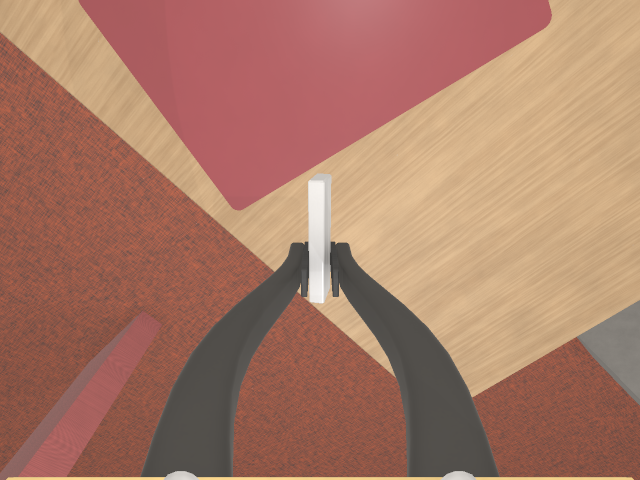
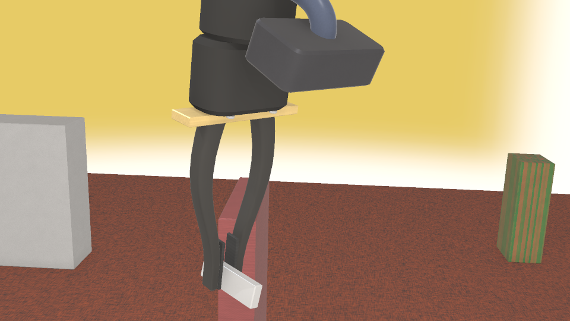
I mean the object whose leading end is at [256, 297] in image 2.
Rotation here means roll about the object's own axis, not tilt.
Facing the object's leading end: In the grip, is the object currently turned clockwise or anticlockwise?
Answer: clockwise

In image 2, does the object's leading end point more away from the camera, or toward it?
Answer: toward

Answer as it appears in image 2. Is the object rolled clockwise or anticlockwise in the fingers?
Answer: clockwise

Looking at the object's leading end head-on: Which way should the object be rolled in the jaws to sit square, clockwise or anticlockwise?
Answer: anticlockwise
